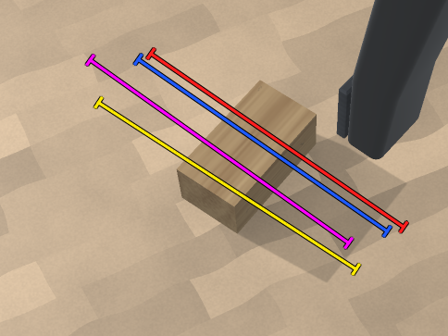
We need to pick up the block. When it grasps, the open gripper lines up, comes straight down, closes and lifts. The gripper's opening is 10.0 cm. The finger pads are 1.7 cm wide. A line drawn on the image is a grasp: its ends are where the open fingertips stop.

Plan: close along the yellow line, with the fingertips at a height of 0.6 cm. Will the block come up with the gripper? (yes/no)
yes
